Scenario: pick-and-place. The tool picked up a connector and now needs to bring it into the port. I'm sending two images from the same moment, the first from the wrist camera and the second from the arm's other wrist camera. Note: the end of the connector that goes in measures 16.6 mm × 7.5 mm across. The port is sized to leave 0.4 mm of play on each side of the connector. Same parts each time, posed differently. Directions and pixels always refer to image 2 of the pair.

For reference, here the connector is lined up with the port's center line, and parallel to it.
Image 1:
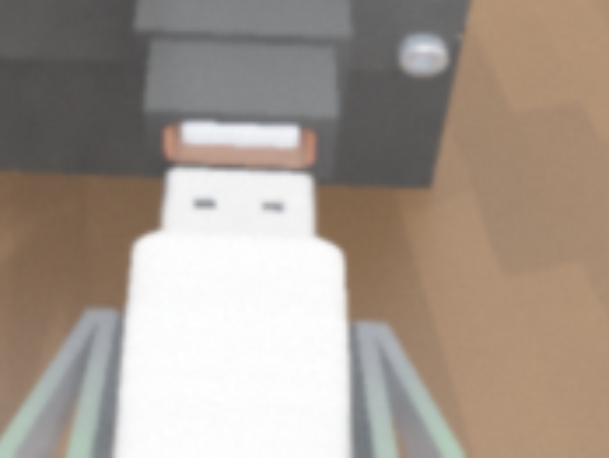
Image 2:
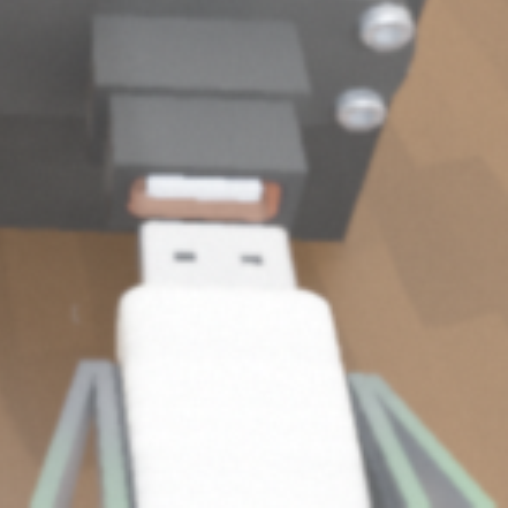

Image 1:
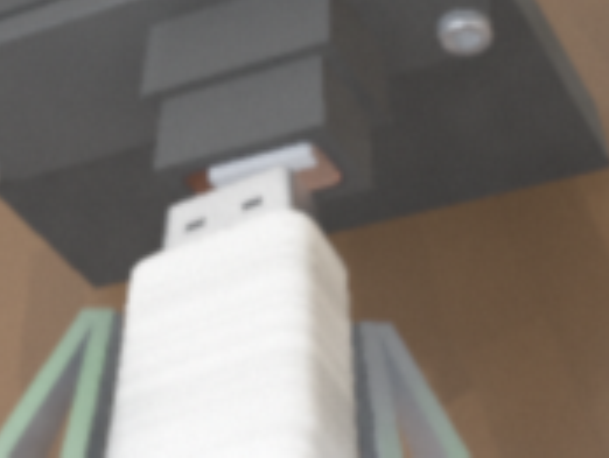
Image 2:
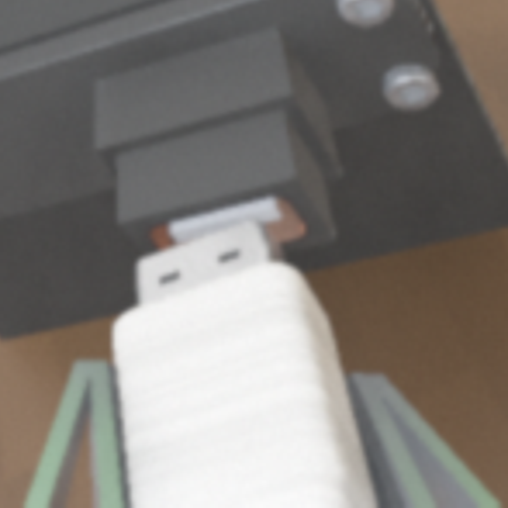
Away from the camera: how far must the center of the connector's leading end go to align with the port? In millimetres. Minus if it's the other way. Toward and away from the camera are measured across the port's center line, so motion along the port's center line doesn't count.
0
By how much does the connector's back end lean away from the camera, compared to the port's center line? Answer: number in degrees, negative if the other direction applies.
-10.7
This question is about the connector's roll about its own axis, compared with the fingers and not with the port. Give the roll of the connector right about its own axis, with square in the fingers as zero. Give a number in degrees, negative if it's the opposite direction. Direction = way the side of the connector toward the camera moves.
-30.1

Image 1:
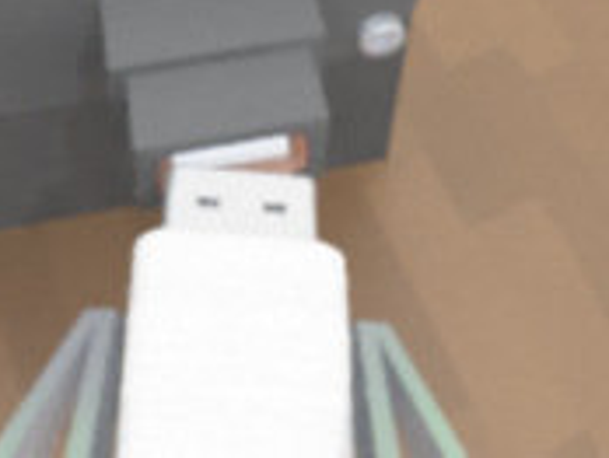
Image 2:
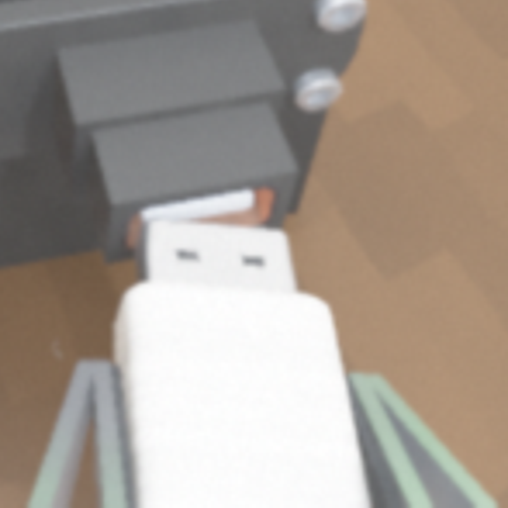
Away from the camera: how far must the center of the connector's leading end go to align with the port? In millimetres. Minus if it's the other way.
0
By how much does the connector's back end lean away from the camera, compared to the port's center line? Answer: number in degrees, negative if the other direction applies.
-4.3
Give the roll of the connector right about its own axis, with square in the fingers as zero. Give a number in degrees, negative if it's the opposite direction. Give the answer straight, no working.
4.8

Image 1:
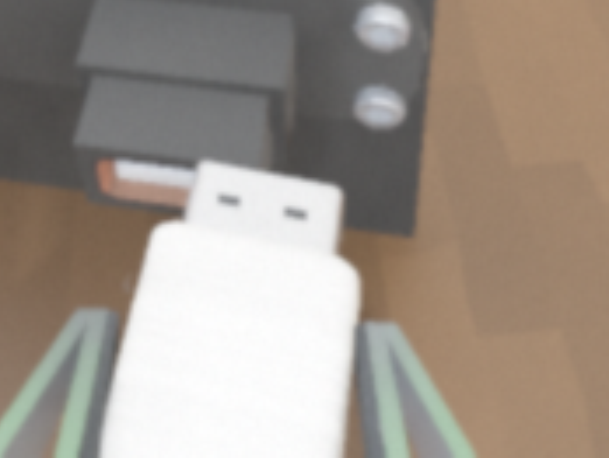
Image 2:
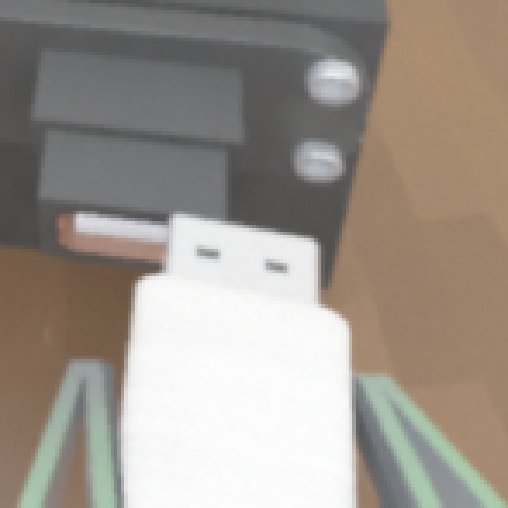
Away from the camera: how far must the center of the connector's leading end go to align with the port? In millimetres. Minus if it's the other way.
6
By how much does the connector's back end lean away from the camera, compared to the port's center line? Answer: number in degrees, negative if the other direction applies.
1.4
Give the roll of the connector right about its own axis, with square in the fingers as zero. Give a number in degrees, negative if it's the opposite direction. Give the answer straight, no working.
-4.4
